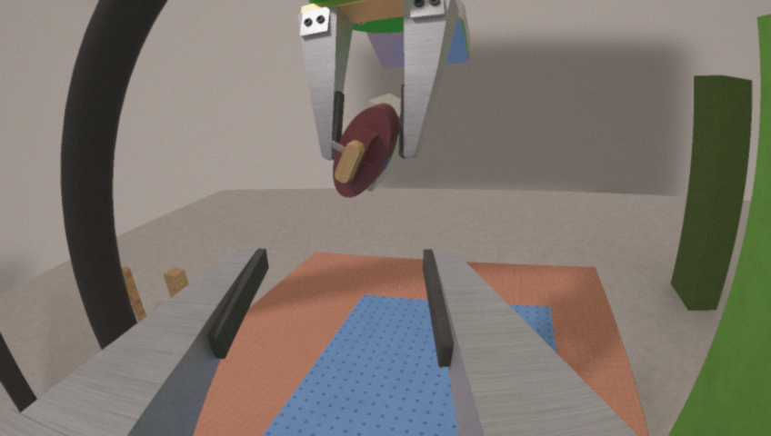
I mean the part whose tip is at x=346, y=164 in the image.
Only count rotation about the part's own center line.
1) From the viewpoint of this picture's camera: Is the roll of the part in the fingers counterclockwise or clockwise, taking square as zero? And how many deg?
clockwise, 31 degrees
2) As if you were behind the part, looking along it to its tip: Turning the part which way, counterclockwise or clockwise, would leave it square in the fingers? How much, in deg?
clockwise, 31 degrees
